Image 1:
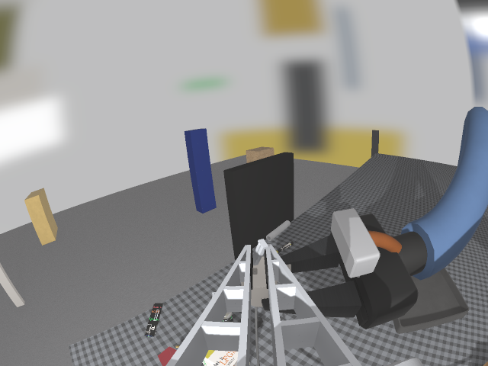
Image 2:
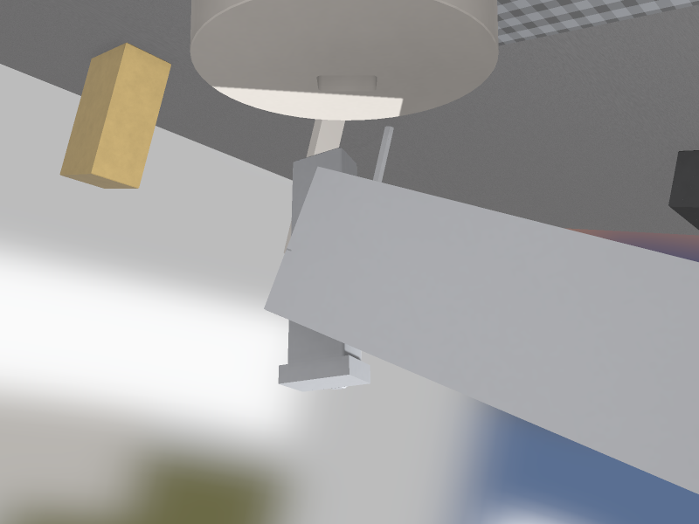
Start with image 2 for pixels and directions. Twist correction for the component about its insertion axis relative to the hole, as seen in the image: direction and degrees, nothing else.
clockwise 27°
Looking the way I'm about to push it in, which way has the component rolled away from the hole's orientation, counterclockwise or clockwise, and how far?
Counterclockwise, 27°.
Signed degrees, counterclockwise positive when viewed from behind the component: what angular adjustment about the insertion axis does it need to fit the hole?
-27
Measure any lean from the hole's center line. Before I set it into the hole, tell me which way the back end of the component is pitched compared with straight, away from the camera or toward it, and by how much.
Toward the camera by 18°
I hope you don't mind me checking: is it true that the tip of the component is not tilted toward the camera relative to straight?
Yes
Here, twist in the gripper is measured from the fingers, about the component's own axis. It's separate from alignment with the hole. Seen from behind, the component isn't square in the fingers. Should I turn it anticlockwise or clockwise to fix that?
clockwise
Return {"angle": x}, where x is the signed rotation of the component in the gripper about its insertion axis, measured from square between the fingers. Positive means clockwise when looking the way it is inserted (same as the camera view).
{"angle": -27}
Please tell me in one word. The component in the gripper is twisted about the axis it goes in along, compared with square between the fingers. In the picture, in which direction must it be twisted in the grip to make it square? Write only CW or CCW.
CW
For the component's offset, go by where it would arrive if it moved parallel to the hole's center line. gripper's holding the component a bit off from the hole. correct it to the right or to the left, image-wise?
to the right
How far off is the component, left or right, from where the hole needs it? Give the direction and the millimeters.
2.8 mm left
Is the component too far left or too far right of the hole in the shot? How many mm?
Left, 2.8 mm
